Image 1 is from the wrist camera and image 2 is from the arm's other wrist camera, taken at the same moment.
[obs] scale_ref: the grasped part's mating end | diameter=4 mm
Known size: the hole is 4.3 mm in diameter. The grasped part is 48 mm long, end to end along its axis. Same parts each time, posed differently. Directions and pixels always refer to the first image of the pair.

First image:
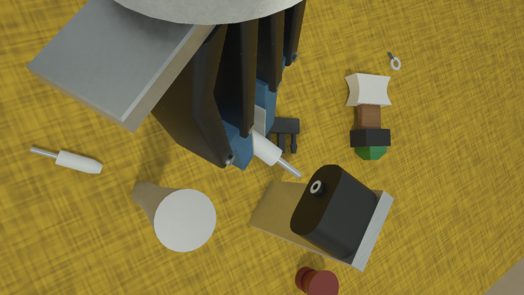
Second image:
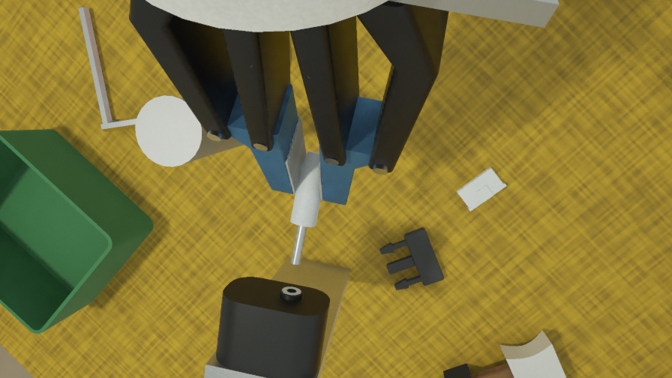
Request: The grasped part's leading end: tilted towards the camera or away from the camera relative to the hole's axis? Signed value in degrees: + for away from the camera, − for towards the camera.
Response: -4

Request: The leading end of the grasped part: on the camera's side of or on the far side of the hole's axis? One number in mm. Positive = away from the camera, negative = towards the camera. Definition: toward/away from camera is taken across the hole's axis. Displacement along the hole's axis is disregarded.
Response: 0
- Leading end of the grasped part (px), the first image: (300, 175)
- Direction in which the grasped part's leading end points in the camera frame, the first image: [0.77, 0.57, 0.27]
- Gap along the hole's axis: 12 mm

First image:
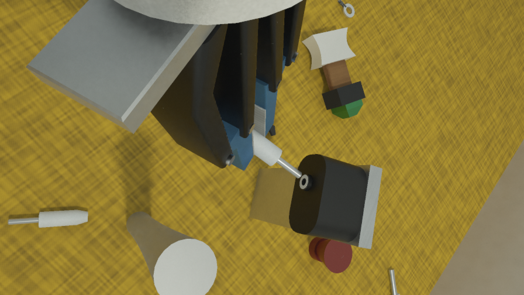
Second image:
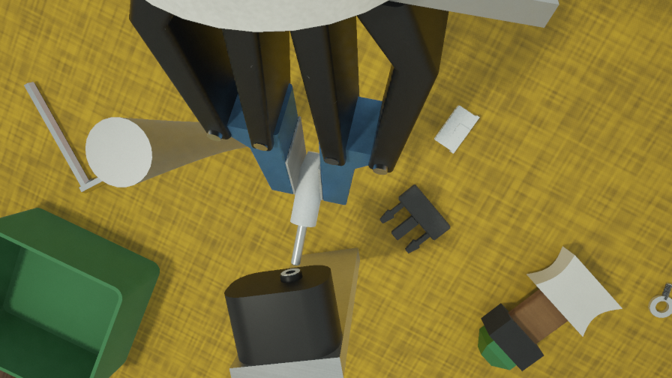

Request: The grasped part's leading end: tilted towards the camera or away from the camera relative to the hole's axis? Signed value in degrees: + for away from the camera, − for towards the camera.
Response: -7

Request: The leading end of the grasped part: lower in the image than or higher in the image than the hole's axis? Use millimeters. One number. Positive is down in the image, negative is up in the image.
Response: -3

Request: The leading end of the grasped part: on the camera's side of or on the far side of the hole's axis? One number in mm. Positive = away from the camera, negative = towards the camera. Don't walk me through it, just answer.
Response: 0
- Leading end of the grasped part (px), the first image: (300, 175)
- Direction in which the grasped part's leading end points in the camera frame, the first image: [0.77, 0.57, 0.27]
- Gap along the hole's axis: 3 mm

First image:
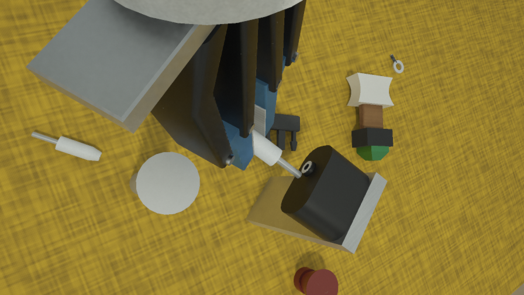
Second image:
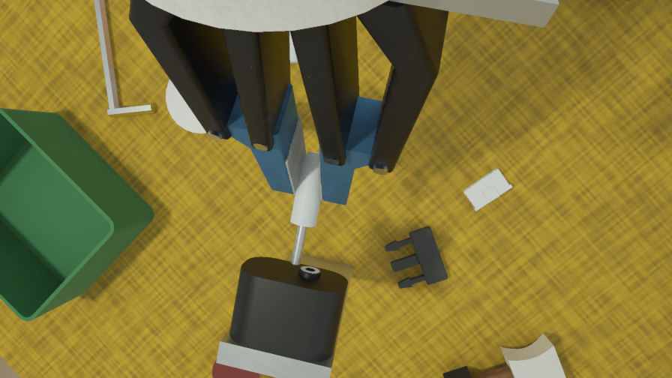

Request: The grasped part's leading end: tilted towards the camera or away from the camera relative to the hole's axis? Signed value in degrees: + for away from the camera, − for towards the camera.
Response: 0

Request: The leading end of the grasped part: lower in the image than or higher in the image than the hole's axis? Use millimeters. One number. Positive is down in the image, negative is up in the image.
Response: 6

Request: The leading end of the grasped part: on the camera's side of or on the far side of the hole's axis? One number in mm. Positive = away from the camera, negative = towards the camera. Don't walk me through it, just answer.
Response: -2
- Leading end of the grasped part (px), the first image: (300, 175)
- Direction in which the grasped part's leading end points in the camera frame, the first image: [0.77, 0.57, 0.27]
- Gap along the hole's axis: 1 mm

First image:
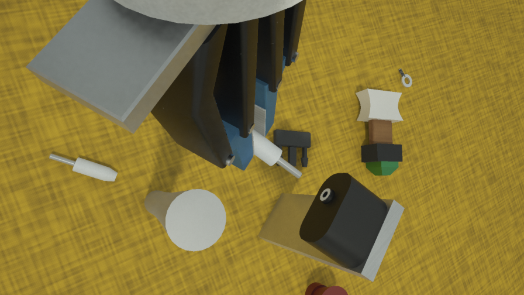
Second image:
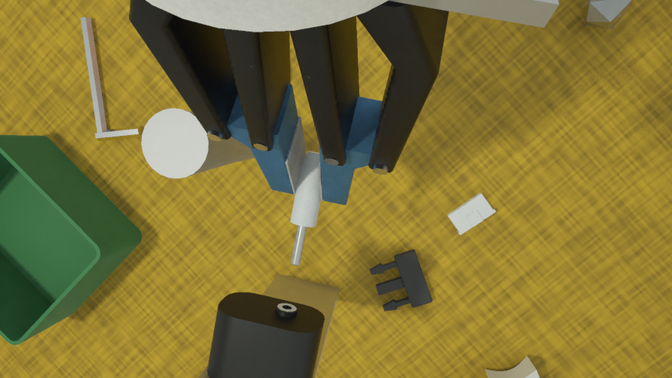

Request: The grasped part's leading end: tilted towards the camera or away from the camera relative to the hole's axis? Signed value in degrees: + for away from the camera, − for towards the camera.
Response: 0

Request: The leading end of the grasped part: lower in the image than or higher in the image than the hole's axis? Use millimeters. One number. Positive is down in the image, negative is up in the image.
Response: 0

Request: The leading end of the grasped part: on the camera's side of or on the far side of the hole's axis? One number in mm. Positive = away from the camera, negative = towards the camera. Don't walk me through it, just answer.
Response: 0
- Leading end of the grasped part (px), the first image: (300, 175)
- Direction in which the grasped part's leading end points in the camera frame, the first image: [0.77, 0.57, 0.27]
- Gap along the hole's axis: 19 mm
